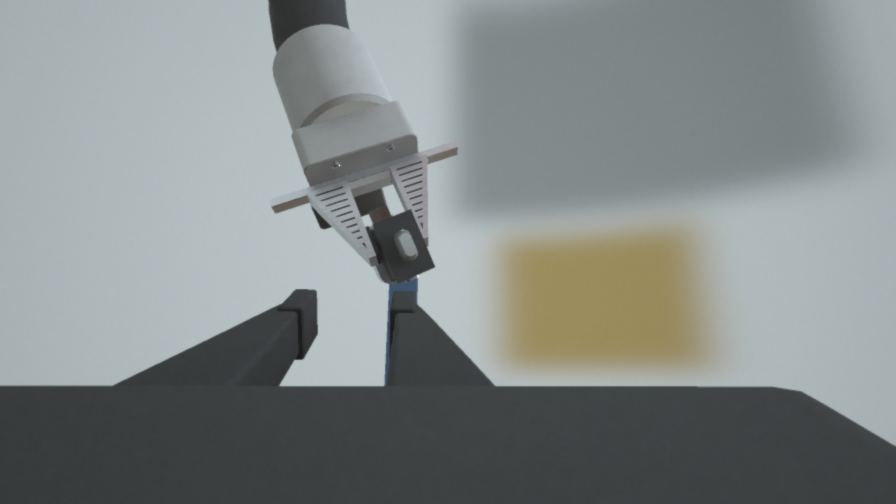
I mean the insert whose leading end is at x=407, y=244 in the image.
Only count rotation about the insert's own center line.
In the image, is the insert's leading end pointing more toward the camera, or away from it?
Toward
